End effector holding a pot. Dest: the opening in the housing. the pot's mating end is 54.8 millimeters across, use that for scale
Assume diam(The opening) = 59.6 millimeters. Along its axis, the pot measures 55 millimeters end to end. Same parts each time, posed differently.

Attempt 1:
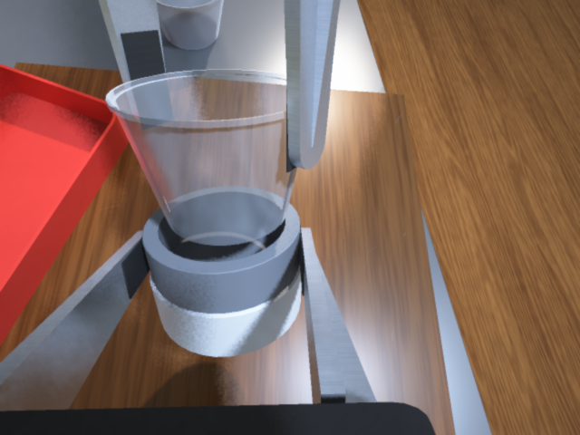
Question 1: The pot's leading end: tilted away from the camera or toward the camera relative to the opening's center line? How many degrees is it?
0 degrees

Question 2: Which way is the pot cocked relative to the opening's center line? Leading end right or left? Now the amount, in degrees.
0 degrees

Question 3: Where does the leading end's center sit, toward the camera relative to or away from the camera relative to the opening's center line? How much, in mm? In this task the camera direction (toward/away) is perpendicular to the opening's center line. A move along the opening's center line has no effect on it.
Away, 0.1 mm

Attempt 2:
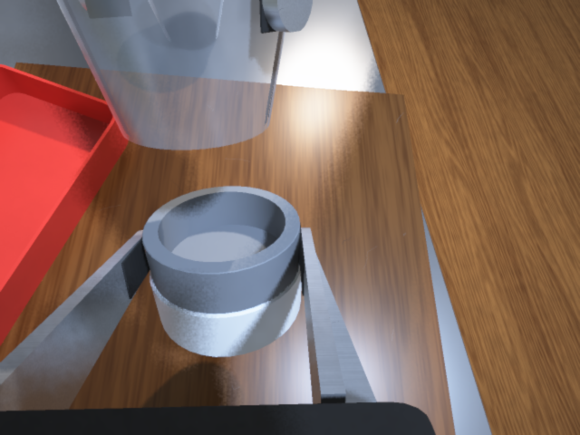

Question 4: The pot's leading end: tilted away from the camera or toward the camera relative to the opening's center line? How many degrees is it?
0 degrees

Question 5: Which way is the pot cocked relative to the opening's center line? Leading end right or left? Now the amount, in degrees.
0 degrees

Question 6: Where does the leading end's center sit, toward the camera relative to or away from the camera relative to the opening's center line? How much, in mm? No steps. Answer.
Toward, 5.6 mm

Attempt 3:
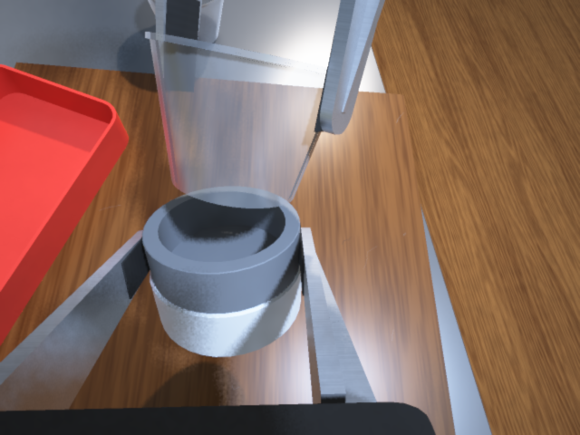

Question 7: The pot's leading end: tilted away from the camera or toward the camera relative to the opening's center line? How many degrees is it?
Toward, 8 degrees

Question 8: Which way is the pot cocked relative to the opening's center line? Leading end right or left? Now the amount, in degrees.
Left, 12 degrees

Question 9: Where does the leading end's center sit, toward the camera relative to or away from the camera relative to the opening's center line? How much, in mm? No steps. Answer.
Away, 1.1 mm
